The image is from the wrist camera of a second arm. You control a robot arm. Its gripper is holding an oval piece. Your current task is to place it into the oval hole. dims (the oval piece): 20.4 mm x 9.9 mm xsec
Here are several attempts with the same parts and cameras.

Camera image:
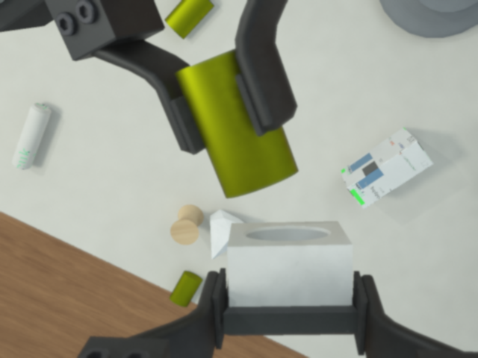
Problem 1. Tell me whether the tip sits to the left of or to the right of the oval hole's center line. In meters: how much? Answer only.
0.006 m left
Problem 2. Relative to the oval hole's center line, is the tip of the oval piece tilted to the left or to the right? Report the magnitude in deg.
19 deg right
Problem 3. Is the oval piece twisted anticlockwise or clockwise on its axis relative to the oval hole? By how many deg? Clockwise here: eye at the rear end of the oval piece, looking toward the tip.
2 deg anticlockwise
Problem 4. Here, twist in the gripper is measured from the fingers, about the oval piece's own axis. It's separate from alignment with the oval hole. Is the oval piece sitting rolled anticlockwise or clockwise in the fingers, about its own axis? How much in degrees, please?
31 deg anticlockwise
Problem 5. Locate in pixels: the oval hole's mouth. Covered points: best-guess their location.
(286, 233)
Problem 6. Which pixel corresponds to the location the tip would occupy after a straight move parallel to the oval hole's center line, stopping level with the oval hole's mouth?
(263, 235)
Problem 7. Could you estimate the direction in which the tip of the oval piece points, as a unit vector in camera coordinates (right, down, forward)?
[0.36, 0.91, 0.22]
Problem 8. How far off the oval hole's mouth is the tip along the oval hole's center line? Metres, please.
0.014 m

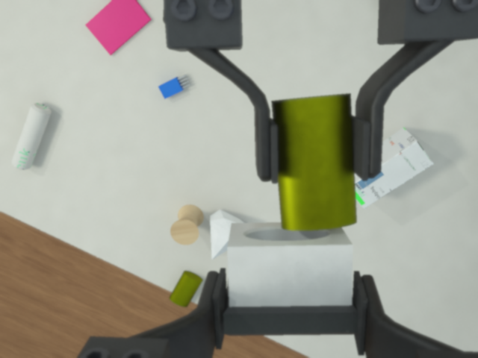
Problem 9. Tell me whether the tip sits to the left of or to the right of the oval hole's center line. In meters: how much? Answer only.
0.009 m right
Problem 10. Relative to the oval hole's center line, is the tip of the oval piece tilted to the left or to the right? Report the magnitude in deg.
4 deg right
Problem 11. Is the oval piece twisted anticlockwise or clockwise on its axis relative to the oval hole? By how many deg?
2 deg anticlockwise
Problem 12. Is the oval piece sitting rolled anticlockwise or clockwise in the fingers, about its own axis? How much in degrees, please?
0 deg
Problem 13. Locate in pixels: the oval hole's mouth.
(286, 233)
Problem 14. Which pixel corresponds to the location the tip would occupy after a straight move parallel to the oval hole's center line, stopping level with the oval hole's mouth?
(319, 231)
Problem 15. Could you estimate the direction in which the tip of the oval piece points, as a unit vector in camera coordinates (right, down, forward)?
[0.09, 0.98, 0.18]
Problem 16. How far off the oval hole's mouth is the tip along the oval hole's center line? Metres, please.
0.002 m

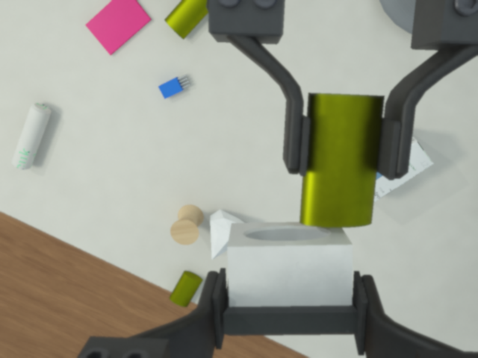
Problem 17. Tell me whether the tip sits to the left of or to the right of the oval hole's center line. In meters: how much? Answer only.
0.013 m right
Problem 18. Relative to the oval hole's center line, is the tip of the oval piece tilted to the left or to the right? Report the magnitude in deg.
4 deg left
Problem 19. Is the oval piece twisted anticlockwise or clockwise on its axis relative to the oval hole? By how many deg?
12 deg anticlockwise
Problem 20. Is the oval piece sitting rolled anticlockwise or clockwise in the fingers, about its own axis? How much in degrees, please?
12 deg anticlockwise
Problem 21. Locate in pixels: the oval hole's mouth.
(286, 233)
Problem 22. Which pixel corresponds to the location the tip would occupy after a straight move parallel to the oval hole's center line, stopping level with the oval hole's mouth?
(335, 230)
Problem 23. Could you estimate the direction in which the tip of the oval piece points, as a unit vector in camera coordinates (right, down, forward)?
[-0.04, 0.98, 0.20]
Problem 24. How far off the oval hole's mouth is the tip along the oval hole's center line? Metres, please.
0.002 m

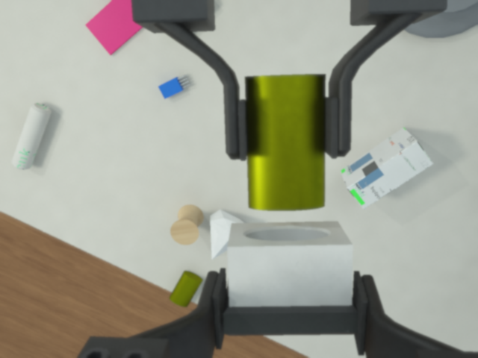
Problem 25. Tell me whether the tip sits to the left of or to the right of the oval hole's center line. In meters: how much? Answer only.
0.000 m
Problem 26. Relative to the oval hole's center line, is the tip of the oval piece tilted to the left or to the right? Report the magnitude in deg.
0 deg
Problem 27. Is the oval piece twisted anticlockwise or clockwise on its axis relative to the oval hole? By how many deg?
0 deg
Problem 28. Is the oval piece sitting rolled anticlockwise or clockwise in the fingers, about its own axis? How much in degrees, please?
0 deg
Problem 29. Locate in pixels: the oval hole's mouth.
(286, 233)
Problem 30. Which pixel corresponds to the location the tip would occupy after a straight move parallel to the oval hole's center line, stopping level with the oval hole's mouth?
(286, 233)
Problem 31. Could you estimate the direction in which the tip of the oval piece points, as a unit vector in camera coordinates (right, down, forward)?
[0.03, 0.98, 0.19]
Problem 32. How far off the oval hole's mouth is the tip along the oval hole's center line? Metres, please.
0.007 m

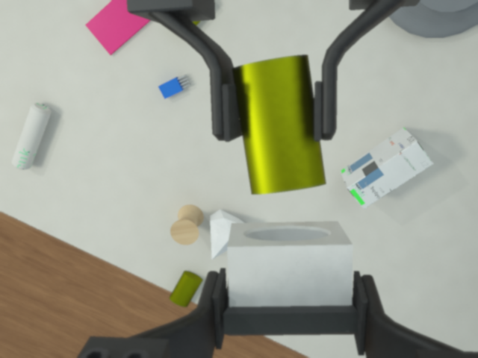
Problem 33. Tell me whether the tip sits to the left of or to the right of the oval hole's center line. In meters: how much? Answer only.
0.001 m right
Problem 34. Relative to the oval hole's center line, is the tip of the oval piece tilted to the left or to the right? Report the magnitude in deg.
8 deg right
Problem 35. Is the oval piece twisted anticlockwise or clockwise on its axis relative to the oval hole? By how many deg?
5 deg clockwise
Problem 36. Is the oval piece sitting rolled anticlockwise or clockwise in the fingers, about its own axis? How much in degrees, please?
6 deg anticlockwise
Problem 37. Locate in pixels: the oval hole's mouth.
(286, 233)
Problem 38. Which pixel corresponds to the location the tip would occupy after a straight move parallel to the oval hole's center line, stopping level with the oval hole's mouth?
(288, 230)
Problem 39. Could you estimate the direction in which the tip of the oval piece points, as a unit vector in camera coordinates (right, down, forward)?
[0.15, 0.98, 0.09]
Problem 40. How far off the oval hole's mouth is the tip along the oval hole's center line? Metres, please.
0.012 m

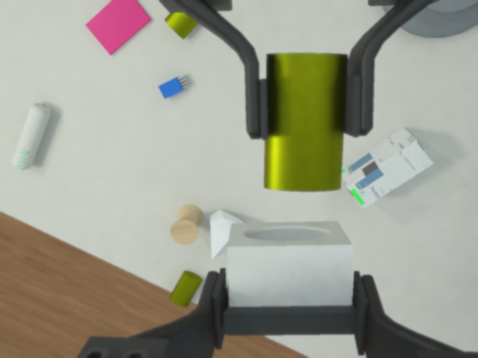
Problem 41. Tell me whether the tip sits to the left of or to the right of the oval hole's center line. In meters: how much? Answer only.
0.004 m right
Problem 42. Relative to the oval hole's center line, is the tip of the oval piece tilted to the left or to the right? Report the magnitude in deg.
2 deg left
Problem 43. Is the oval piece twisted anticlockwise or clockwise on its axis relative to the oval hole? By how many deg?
2 deg anticlockwise
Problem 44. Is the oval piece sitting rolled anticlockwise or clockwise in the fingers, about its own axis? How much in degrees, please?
0 deg
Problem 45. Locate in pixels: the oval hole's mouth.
(286, 233)
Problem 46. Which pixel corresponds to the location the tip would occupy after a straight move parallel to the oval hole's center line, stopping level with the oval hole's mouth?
(302, 232)
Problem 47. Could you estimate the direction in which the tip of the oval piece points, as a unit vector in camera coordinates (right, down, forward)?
[-0.01, 0.98, 0.19]
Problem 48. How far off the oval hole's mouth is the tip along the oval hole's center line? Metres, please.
0.012 m

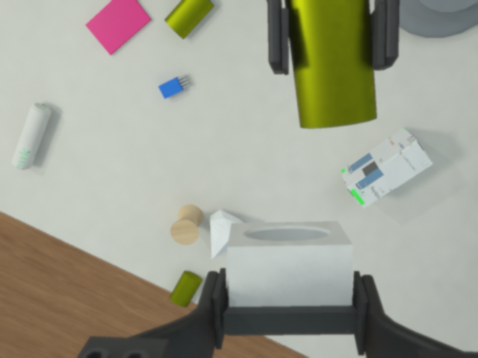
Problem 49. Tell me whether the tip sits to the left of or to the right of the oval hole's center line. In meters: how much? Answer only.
0.014 m right
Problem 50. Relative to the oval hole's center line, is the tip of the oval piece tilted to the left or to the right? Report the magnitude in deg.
6 deg right
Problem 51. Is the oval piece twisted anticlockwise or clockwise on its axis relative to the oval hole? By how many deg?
8 deg clockwise
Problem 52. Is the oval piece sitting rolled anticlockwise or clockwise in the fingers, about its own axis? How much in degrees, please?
3 deg clockwise
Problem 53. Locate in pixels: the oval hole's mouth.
(286, 233)
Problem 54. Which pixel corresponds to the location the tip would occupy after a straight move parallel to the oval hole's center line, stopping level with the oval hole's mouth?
(336, 225)
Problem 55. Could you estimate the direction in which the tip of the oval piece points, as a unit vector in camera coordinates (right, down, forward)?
[0.16, 0.93, 0.33]
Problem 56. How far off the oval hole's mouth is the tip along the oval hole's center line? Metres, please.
0.029 m

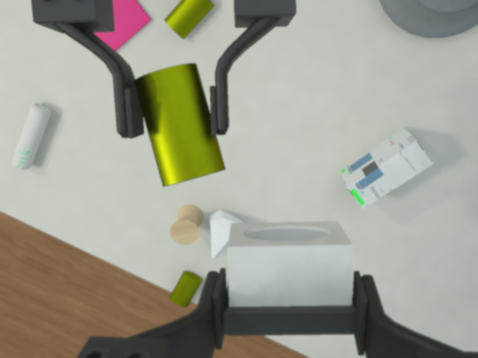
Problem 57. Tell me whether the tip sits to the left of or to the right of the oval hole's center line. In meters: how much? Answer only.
0.026 m left
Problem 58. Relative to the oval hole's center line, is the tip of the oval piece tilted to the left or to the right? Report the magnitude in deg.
14 deg right
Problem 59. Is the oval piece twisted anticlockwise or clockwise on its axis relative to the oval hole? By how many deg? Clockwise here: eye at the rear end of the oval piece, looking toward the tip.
2 deg anticlockwise
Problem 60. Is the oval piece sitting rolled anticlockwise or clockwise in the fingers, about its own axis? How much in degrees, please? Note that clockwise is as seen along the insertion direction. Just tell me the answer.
1 deg clockwise
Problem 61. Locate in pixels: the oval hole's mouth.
(286, 233)
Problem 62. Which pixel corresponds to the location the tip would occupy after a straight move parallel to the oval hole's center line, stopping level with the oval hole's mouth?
(196, 215)
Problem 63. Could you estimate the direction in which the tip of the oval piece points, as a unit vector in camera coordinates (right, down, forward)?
[0.27, 0.96, -0.01]
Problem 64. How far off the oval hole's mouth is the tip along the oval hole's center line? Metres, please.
0.012 m
